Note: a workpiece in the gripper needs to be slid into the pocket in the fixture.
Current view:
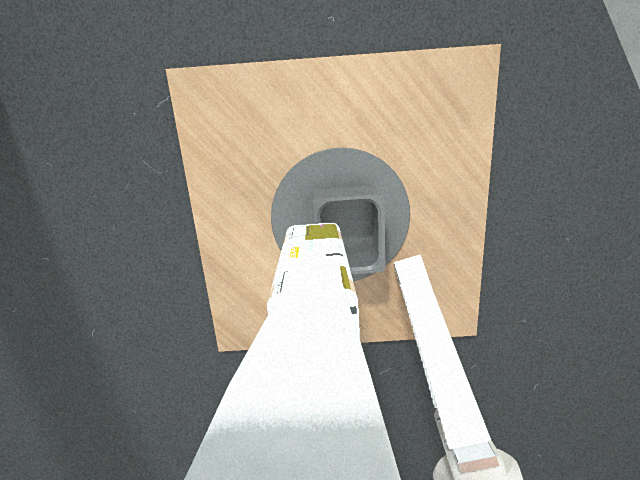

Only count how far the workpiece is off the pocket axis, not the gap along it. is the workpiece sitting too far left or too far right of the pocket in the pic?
too far left
